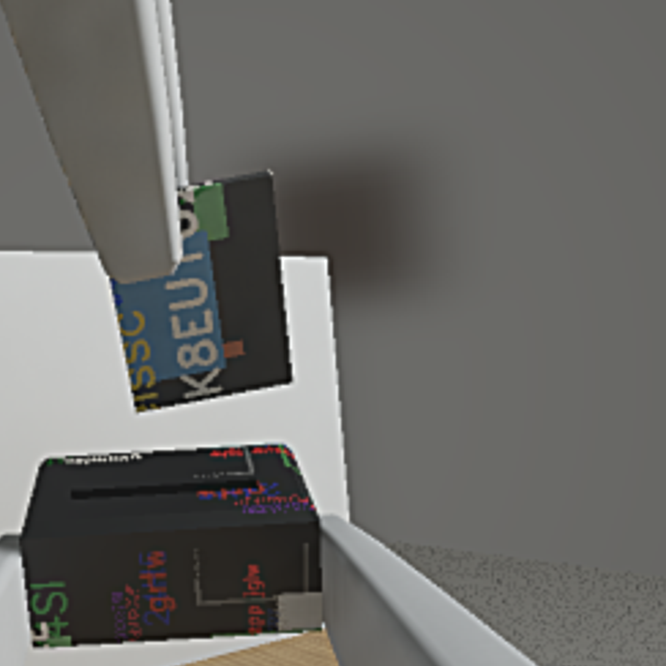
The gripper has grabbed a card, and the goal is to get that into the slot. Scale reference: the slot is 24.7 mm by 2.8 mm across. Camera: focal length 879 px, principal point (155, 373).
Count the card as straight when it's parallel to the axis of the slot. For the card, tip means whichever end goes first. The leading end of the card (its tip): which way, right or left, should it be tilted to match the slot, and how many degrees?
Left, 6°
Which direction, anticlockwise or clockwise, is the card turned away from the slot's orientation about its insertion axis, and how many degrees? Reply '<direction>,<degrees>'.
anticlockwise,4
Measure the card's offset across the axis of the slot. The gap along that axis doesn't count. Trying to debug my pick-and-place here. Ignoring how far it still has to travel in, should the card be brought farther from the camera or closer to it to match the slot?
Closer
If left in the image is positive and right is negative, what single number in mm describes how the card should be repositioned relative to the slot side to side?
+8 mm
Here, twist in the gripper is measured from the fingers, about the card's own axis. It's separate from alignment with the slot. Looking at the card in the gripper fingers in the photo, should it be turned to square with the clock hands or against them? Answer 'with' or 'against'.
with
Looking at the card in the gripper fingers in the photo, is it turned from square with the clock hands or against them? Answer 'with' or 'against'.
against
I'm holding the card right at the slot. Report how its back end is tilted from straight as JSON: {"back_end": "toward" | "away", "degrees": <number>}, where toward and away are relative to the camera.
{"back_end": "toward", "degrees": 8}
